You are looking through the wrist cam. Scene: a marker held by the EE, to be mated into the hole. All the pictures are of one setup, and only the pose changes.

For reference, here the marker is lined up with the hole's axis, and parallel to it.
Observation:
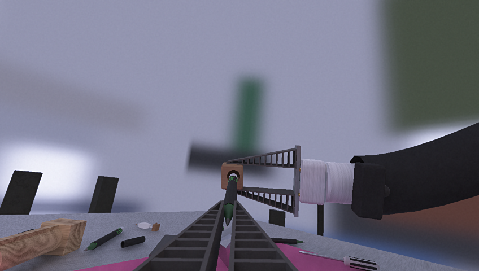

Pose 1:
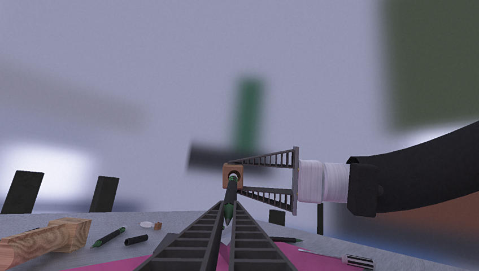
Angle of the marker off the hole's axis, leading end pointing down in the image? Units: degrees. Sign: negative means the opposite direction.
0.0
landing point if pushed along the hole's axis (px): (233, 175)
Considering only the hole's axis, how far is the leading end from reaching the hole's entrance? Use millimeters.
Unclear from nearly end-on: about 0 to 30 mm. A side view would help.

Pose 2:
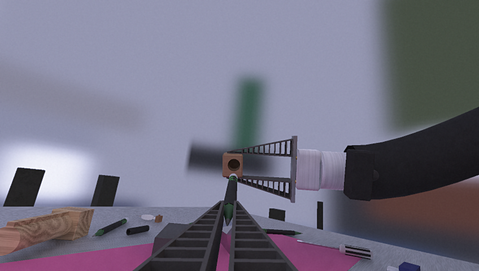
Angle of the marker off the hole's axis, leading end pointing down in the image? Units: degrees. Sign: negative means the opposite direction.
0.0
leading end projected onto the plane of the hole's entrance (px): (233, 174)
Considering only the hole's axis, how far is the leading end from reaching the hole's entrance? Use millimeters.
Unclear from nearly end-on: about 5 to 37 mm. A side view would help.

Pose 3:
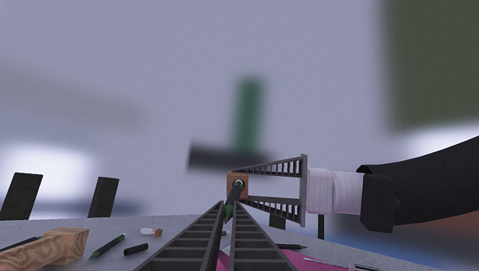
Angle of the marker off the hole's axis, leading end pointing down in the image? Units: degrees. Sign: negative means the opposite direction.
3.8
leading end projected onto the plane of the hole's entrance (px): (238, 183)
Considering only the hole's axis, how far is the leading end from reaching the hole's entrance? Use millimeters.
Unclear from nearly end-on: about 0 to 15 mm. A side view would help.

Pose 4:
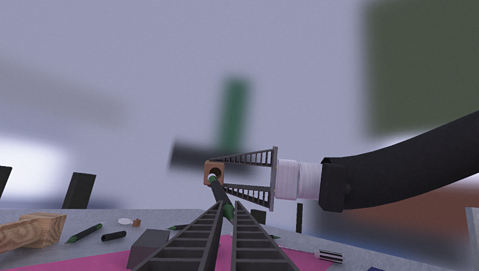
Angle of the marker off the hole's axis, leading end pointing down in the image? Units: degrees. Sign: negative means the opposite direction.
-0.2
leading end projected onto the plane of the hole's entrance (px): (212, 173)
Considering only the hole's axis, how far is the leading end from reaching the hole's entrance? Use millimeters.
Unclear from nearly end-on: about 11 to 44 mm. A side view would help.

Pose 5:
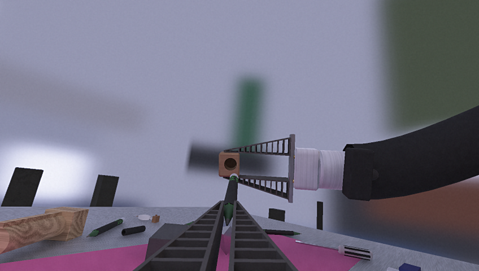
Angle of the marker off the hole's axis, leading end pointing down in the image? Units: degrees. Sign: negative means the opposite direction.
0.0
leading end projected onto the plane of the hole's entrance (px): (234, 174)
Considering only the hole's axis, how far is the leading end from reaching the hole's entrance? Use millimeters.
Unclear from nearly end-on: about 0 to 30 mm. A side view would help.

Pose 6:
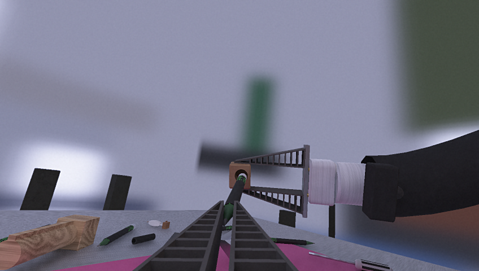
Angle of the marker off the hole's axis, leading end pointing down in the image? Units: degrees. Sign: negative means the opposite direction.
-0.1
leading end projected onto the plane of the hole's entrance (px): (242, 176)
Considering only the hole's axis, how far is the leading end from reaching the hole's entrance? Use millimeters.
Unclear from nearly end-on: about 0 to 19 mm. A side view would help.
